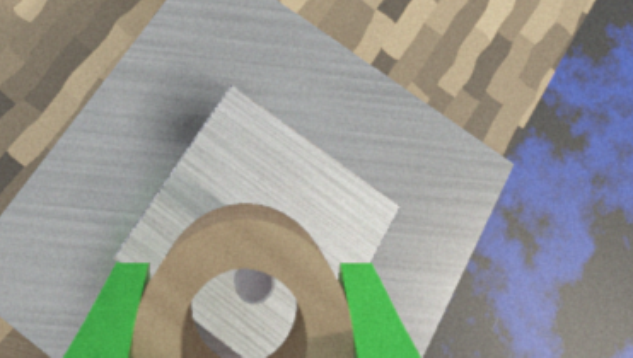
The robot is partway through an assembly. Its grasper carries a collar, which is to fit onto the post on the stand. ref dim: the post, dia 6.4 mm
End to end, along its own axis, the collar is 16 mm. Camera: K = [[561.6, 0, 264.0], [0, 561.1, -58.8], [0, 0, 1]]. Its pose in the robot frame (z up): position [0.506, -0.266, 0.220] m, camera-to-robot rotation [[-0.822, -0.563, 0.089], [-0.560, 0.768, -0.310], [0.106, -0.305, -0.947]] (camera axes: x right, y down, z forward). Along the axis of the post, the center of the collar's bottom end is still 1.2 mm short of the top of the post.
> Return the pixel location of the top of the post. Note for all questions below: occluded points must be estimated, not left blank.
(255, 281)
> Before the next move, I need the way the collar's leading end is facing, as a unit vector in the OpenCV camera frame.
[-0.03, 0.31, 0.95]
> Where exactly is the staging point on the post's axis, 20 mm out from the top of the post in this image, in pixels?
(270, 326)
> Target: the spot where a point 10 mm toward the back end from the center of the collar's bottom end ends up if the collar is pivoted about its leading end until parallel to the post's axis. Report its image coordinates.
(249, 324)
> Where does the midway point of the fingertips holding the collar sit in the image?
(244, 287)
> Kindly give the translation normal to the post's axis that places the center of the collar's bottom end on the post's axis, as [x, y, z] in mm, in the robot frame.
[-0.2, -2.8, 0.0]
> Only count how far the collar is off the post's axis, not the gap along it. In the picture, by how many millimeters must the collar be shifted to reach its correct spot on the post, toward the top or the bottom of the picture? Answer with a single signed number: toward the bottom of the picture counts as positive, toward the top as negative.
-2 mm
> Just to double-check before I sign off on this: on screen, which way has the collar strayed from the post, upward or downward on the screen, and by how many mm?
Downward, 2 mm
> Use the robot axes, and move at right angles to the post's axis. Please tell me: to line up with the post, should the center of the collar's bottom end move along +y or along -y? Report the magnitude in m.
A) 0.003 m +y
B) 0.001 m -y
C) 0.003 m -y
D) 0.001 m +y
C
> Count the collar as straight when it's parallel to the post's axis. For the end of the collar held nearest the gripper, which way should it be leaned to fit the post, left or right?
right
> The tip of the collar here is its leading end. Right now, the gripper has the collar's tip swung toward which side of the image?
Right
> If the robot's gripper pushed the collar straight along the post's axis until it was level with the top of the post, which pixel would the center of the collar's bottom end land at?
(243, 298)
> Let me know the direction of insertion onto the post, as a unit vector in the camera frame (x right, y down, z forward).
[-0.11, 0.30, 0.95]
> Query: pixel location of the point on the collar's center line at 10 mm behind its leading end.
(243, 323)
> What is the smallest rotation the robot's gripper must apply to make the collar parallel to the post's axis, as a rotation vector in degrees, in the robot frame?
[2, -4, 0]
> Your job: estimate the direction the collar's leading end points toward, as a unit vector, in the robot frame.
[-0.07, -0.04, -1.00]
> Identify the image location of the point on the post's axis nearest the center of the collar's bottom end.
(255, 283)
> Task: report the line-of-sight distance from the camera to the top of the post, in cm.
10.0 cm
